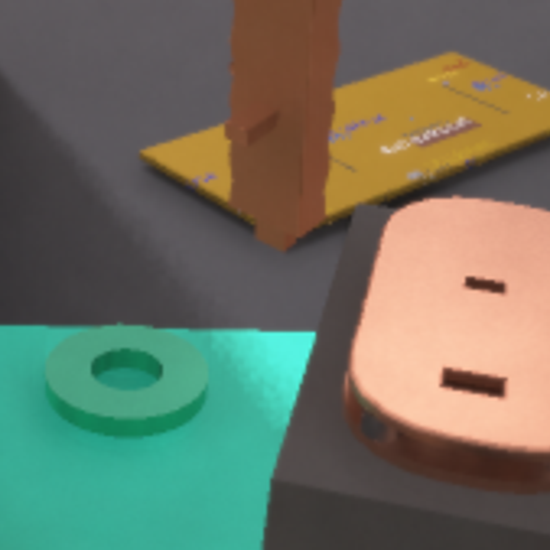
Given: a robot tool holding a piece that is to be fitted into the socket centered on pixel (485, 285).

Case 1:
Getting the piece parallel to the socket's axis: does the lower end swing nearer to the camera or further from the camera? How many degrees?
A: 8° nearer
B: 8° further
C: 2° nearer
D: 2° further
A
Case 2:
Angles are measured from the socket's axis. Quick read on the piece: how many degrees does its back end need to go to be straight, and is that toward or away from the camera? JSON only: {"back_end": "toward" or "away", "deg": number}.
{"back_end": "away", "deg": 8}
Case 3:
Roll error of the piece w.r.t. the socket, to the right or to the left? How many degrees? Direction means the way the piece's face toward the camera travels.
Hard to tell from this view: somewhere between 46° left and 3° left. A closer look or another angle would help.
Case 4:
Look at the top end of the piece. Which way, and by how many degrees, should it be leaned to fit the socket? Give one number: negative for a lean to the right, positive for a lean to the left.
-3°
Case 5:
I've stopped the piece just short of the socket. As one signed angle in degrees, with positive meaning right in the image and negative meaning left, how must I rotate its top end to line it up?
3°
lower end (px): (275, 241)
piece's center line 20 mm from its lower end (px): (281, 105)
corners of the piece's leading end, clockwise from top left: (255, 239), (267, 230), (295, 243), (283, 252)
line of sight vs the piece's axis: 54°
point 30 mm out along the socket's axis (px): (540, 60)
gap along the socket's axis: 2 mm
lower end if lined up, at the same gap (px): (489, 268)
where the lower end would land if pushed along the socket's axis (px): (273, 257)
